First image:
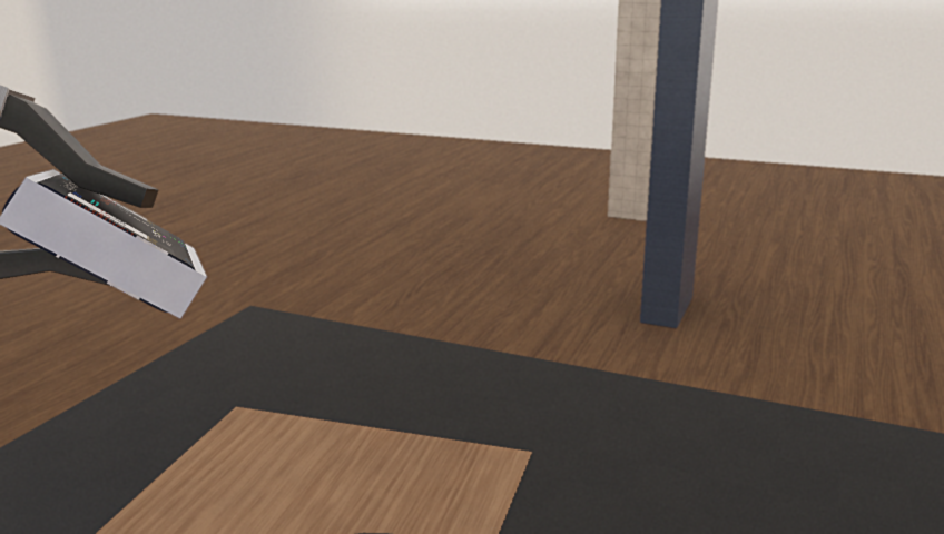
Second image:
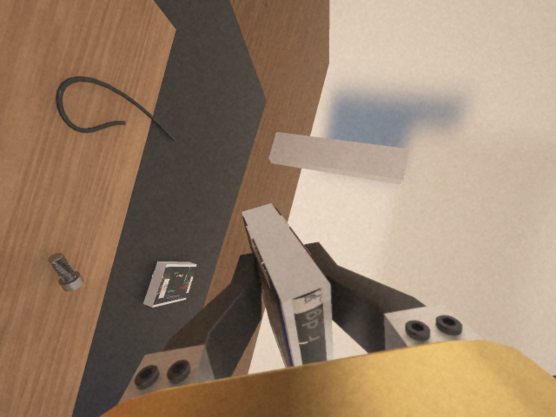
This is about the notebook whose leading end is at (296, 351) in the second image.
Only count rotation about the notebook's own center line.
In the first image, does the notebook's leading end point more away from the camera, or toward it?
Toward
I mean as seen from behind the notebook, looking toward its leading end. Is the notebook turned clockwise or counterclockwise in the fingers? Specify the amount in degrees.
Counterclockwise, 13°
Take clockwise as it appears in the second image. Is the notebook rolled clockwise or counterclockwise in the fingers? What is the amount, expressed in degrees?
Counterclockwise, 13°
